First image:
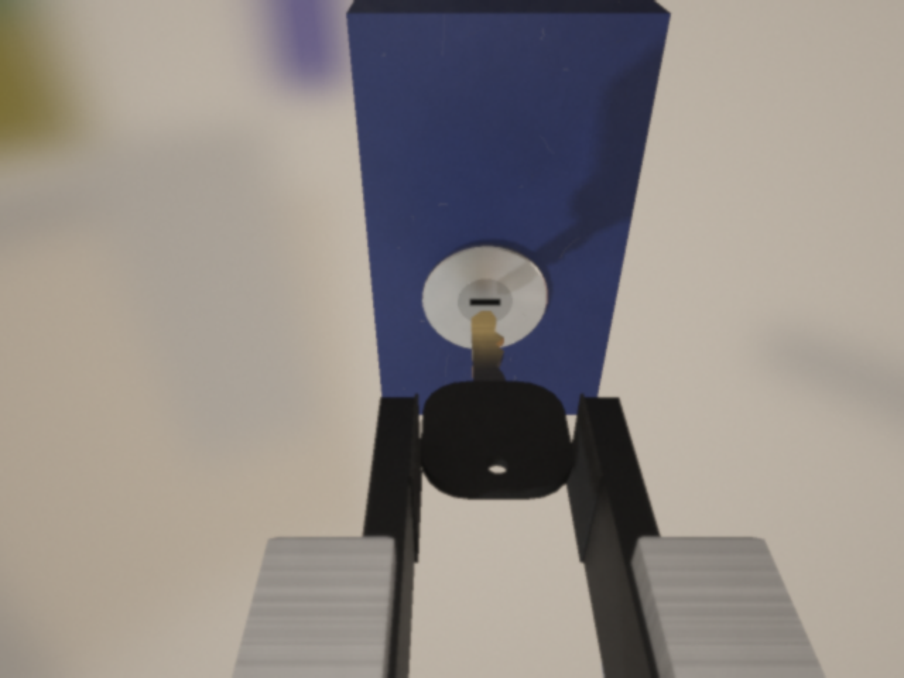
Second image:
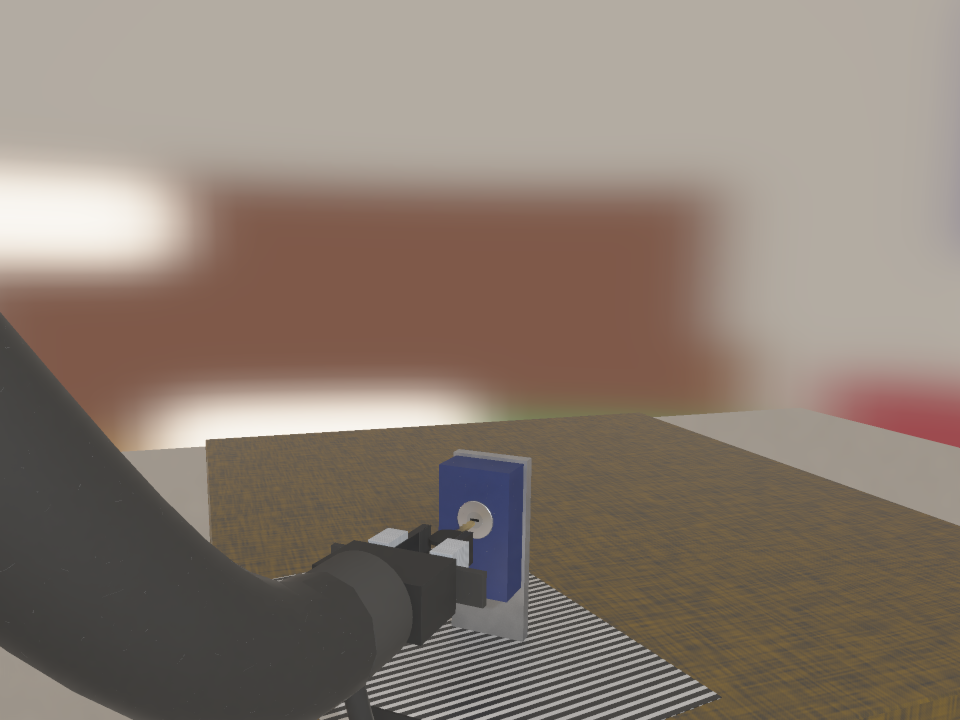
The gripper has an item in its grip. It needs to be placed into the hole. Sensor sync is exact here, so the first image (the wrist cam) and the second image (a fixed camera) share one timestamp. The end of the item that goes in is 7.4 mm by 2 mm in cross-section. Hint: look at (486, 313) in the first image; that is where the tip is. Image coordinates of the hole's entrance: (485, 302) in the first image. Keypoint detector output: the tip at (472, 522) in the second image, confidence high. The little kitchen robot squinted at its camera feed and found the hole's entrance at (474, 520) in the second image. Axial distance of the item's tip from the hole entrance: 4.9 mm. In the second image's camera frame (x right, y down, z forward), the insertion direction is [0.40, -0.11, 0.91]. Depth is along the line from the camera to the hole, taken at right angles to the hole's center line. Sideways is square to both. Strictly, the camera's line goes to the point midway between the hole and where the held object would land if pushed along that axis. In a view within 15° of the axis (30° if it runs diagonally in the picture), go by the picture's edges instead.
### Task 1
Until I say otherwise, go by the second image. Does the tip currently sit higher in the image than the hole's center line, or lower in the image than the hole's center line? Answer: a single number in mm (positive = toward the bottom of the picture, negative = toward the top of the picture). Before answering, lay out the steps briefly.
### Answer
Tip at (472, 522), hole at (474, 520)
Gap along the axis ≈ 4.9 mm
Pushed straight in, it lands at (474, 520)
Its miss has a component of 0.0 px toward the top of the picture
Scale that way ≈ 1.29 px/mm
Offset = 0.0 / 1.29 = 0.0 mm
Answer: 0.0
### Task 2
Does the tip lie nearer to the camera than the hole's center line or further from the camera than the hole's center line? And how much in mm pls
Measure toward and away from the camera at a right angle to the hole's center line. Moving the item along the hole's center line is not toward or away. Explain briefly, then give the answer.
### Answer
The second image: tip at (472, 522), hole at (474, 520)
The first image: tip at (486, 313), hole at (485, 302)
Let g be the gap along the axis, d the offset away from the second image's camera, and s the offset downward in the second image
s ≈ 0.0 mm
In the second image it looks 2.5 mm out along the axis: 0.5 g + 0.86 d = 2.5
In the first image it looks 2.8 mm out along the axis: 0.57 g - 0.48 d - 0.67 s = 2.8
Solving: g = 4.9 mm, d = 0.0 mm
Answer: 0.0 mm
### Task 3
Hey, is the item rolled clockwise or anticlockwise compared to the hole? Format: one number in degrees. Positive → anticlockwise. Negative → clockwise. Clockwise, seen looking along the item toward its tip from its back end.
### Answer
0
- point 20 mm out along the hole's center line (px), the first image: (488, 354)
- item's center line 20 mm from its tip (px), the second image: (461, 530)
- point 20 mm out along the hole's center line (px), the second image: (463, 528)
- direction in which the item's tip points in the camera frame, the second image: [0.40, -0.11, 0.91]
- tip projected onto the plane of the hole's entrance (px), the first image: (485, 302)
